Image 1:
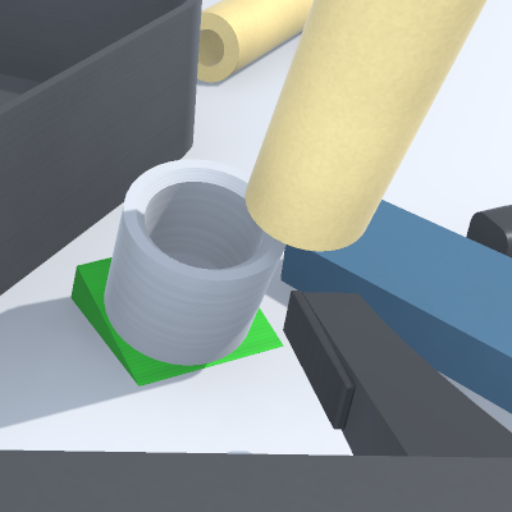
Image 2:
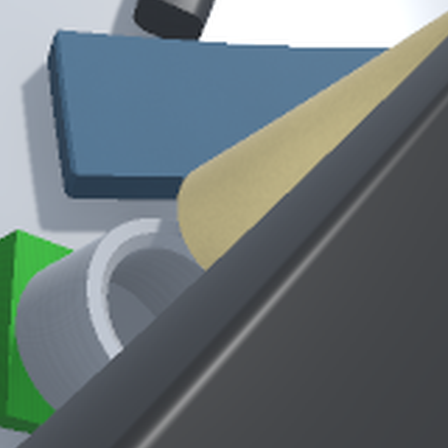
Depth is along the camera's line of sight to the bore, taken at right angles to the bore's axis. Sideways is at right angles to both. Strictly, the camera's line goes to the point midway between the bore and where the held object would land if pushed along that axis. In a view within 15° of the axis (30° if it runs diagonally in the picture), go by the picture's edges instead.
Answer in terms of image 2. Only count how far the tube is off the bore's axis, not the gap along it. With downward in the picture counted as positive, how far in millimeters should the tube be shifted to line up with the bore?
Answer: +7.3 mm

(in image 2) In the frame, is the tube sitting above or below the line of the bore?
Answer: Above

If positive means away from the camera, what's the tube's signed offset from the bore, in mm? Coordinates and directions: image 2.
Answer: +14.1 mm
